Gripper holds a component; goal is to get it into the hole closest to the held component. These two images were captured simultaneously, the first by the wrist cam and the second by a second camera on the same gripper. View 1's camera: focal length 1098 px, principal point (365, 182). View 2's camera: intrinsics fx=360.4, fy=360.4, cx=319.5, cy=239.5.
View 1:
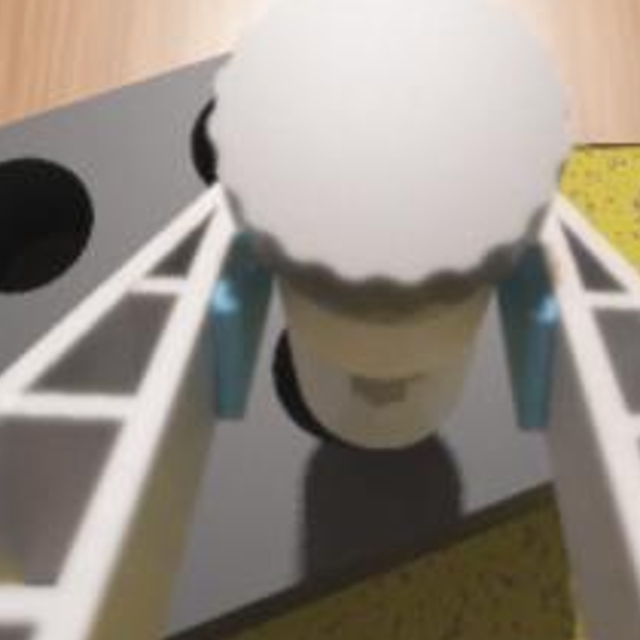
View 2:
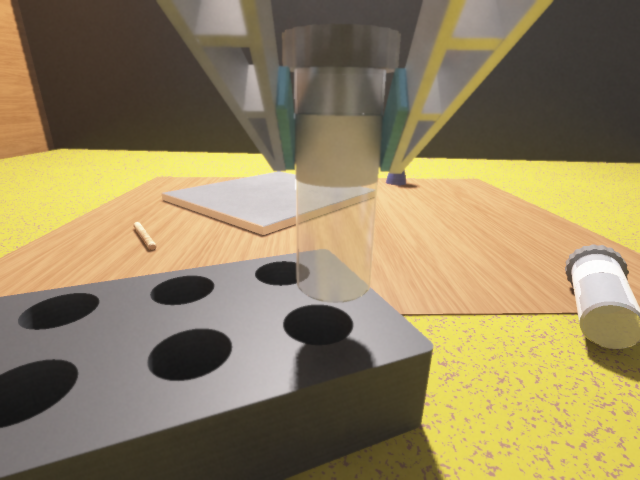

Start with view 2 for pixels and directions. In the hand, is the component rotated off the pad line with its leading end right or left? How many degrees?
0°
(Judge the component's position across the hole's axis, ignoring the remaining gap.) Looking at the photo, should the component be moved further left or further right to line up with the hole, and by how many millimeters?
Further left, 3.8 mm
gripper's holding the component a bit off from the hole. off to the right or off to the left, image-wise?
to the right
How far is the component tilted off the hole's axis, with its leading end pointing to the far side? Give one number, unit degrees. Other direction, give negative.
0
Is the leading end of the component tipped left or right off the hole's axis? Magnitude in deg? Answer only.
0°
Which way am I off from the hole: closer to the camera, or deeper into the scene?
Closer to the camera.
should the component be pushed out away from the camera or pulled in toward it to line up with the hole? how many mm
pushed out away from the camera, 4.0 mm
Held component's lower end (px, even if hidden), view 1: (382, 365)
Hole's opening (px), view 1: (351, 365)
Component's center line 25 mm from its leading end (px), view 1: (384, 284)
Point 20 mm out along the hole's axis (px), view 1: (348, 311)
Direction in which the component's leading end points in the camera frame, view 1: [0.00, 0.44, 0.90]
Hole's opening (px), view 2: (318, 323)
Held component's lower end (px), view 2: (333, 285)
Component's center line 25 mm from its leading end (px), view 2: (336, 189)
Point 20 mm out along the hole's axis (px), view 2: (319, 257)
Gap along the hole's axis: 14.1 mm
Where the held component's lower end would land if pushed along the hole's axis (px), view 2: (332, 331)
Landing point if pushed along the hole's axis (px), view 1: (381, 399)
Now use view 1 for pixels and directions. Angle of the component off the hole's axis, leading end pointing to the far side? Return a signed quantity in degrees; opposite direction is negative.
0
